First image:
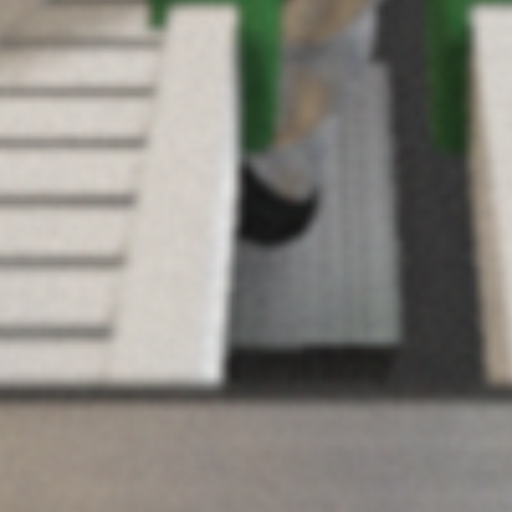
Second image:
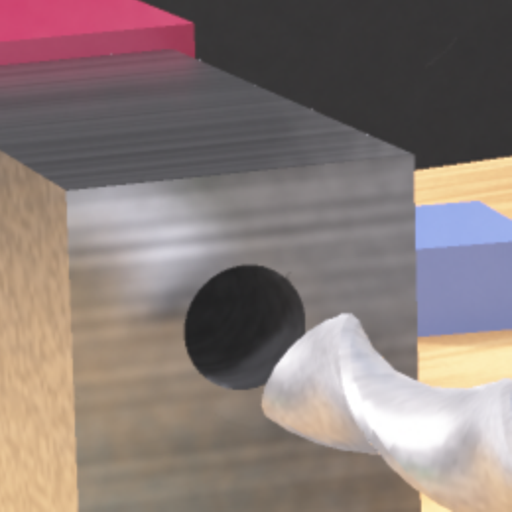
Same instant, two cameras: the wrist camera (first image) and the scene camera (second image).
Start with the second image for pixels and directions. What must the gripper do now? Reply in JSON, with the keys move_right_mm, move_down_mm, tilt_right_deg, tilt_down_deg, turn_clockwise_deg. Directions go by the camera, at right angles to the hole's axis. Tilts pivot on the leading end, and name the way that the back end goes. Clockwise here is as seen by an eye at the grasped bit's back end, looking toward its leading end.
{"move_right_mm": 0.0, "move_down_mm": 0.0, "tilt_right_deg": -1, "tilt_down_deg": 4, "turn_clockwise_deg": 0}

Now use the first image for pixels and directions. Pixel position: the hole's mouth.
(269, 198)

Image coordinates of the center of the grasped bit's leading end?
(273, 157)

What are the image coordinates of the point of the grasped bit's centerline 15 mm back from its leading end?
(295, 91)

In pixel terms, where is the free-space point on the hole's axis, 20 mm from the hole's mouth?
(277, 112)

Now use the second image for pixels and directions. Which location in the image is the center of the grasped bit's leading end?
(309, 367)

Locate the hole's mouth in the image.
(245, 327)

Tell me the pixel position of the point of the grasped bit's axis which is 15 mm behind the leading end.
(421, 417)

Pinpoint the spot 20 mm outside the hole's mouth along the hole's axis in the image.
(377, 411)

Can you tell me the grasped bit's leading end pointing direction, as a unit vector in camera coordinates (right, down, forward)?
[-0.19, -0.07, 0.98]

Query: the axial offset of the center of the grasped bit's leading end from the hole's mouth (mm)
10.2

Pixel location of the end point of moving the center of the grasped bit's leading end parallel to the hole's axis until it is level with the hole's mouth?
(245, 327)

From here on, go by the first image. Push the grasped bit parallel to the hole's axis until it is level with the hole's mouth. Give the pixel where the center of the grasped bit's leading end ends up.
(270, 199)
